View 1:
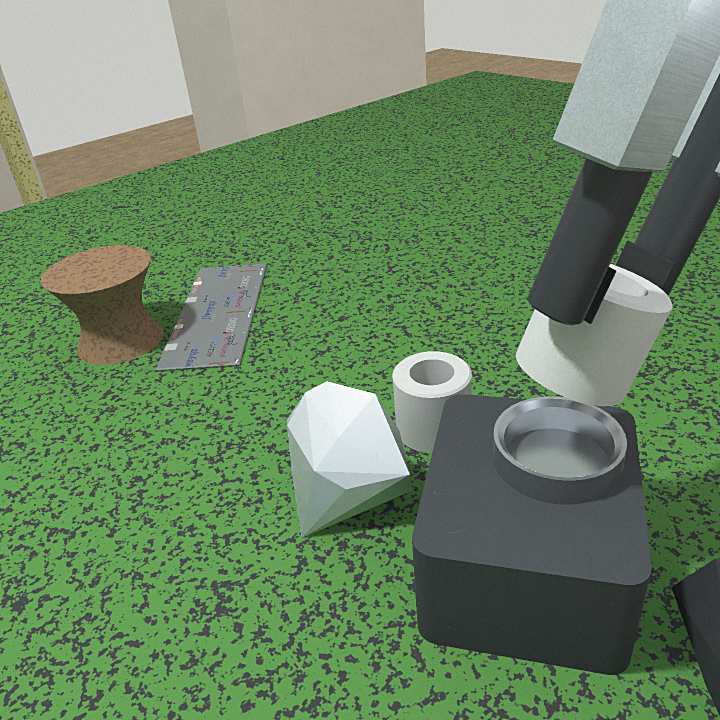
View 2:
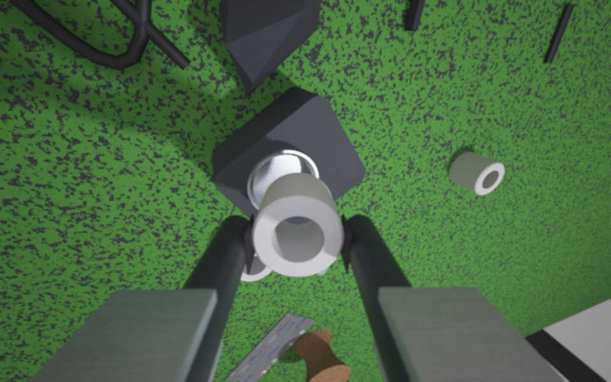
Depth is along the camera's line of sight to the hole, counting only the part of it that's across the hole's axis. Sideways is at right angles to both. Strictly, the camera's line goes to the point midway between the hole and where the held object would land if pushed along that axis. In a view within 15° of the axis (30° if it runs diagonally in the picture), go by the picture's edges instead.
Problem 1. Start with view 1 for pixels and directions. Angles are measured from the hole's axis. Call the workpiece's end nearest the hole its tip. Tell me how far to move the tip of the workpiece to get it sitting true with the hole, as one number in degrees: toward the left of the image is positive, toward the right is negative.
-17°
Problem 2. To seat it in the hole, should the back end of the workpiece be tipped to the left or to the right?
left
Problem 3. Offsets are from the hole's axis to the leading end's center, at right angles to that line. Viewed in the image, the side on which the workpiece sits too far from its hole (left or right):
Right
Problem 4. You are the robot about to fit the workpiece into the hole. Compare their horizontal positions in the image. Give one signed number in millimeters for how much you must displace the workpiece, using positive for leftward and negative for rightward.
+1.3 mm
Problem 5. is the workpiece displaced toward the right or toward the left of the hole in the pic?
toward the right
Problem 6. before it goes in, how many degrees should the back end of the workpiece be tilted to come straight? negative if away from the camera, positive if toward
+11°
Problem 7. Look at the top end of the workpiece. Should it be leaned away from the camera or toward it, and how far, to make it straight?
Toward the camera, 11 degrees
